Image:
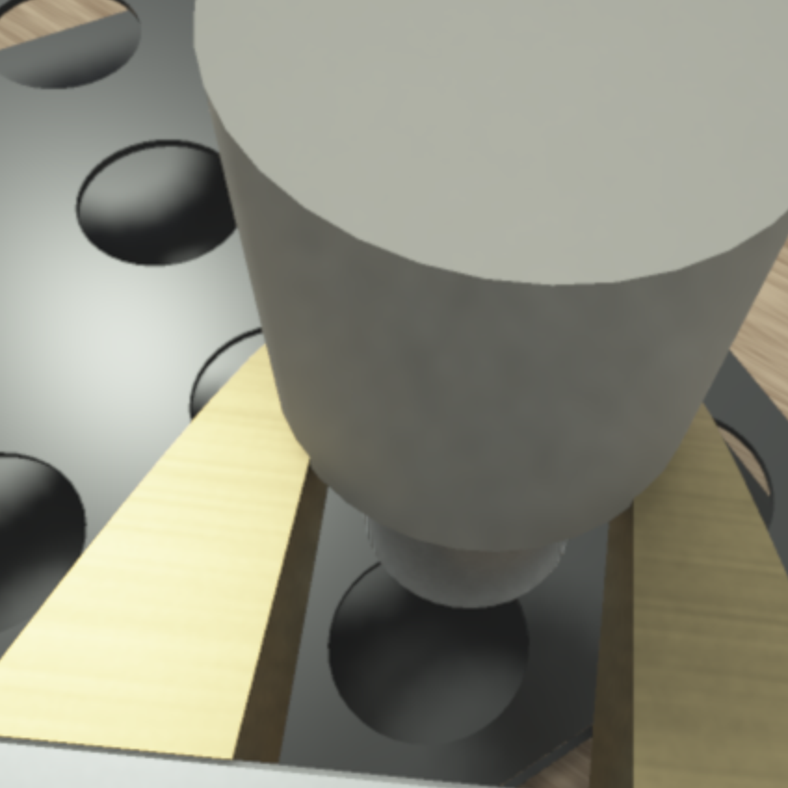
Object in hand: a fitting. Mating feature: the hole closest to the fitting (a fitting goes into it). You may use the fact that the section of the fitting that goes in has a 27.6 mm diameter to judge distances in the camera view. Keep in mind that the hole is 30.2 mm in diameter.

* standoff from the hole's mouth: 21.1 mm
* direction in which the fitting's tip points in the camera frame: [-0.12, 0.47, 0.87]
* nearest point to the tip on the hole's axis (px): (429, 597)
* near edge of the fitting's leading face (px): (464, 600)
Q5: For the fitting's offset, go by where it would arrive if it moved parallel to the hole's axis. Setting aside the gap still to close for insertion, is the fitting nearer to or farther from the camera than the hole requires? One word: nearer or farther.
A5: farther
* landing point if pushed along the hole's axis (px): (463, 574)
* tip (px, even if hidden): (467, 522)
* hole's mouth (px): (429, 641)
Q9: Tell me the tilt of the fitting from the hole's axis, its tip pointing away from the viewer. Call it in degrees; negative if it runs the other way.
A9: -1
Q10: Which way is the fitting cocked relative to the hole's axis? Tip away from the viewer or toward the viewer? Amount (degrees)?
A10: 1° toward
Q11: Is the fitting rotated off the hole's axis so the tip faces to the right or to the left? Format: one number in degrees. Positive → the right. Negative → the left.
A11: -1
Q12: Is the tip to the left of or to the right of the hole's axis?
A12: right
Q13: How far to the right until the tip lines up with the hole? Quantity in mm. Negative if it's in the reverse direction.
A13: -4.5
